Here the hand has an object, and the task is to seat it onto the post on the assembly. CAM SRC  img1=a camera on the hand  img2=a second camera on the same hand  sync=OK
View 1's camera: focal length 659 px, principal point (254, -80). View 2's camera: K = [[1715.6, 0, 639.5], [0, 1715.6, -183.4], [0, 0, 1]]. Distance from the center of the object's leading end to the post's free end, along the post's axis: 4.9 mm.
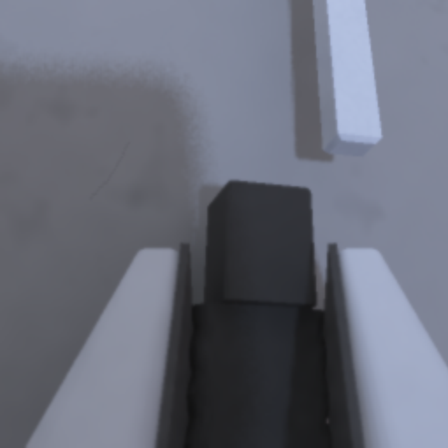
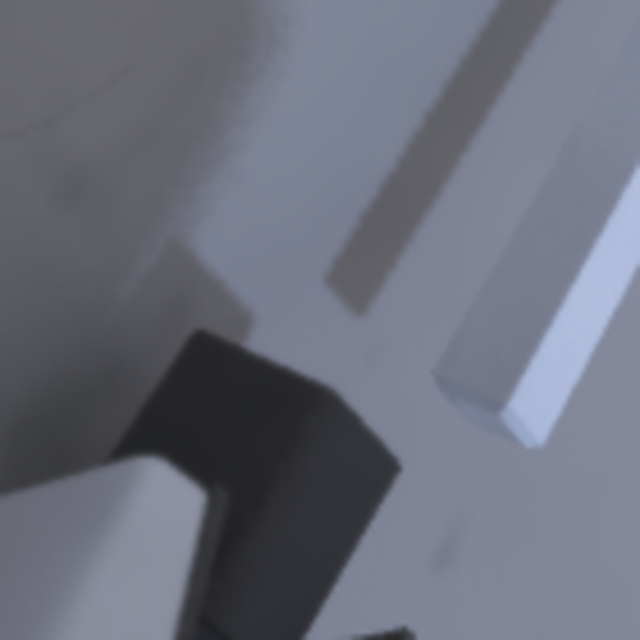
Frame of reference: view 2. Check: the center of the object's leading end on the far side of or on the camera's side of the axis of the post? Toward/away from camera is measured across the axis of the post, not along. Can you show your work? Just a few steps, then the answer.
View 2: leading end at (301, 395), post at (482, 418)
View 1: leading end at (258, 196), post at (352, 148)
Let g be the gap along the axis, d the offset away from view 2's camera, and s the offset to the right in view 2
s ≈ -8.6 mm
In view 2 it looks 3.4 mm out along the axis: 0.98 g + 0.21 d + 0.01 s = 3.4
In view 1 it looks -10.6 mm across the axis (right is positive): 0.54 d + 0.84 s = -10.6
Solving: g = 4.9 mm, d = -6.3 mm
Answer: camera's side

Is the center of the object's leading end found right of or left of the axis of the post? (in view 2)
left

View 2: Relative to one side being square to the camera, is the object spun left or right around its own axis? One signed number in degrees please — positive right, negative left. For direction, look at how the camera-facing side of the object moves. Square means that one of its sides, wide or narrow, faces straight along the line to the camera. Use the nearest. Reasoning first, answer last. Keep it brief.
Across its leading end, its midline runs from (233, 364) to (373, 429)
Square to the camera, that would run from (222, 346) to (381, 445)
So it's rolled about 35° left
Answer: -35

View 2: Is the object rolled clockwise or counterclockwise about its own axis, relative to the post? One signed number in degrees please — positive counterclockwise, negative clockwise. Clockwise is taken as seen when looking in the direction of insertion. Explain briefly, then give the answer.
Across its leading end, its midline runs from (233, 364) to (373, 429)
Matched to the post, that would run from (235, 366) to (372, 427)
So it's rolled about 3° clockwise
Answer: -3

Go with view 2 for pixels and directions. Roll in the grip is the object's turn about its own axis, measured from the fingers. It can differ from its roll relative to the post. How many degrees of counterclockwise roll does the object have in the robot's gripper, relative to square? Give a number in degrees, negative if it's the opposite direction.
-17
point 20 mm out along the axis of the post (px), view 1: (372, 361)
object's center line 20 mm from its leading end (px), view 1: (258, 428)
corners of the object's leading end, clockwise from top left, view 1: (228, 178), (313, 187), (284, 212), (206, 205)
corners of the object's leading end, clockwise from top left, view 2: (192, 322), (336, 387), (408, 467), (271, 402)
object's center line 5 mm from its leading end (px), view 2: (243, 489)
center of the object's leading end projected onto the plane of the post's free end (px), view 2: (355, 309)
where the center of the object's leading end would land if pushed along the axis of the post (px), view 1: (257, 152)
